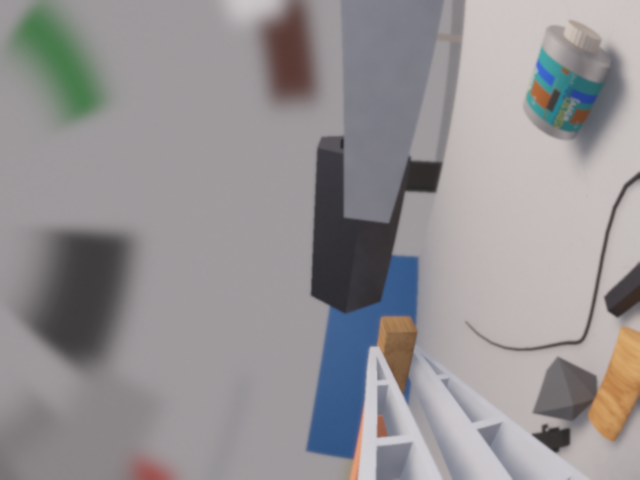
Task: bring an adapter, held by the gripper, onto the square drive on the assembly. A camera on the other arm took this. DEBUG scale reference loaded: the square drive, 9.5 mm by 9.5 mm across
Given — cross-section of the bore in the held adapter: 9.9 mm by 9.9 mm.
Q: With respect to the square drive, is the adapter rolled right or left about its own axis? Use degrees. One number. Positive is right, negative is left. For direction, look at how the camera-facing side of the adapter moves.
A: -3

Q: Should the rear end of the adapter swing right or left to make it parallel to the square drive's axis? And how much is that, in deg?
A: 5 degrees left

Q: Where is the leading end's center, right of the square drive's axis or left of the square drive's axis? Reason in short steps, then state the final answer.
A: Leading end at (346, 286), square drive at (398, 324)
Gap along the axis ≈ 10.7 mm
Pushed straight on, it lands at (343, 319)
Its miss has a component of 55.4 px left
Scale that way ≈ 3.36 px/mm
Offset = 55.4 / 3.36 = 16.5 mm
So: Left

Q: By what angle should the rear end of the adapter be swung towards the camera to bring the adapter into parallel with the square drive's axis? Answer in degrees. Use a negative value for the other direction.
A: -19
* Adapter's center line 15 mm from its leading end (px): (352, 242)
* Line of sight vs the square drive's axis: 62 degrees
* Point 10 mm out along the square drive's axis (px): (403, 293)
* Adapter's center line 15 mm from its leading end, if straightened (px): (348, 234)
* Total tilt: 20 degrees
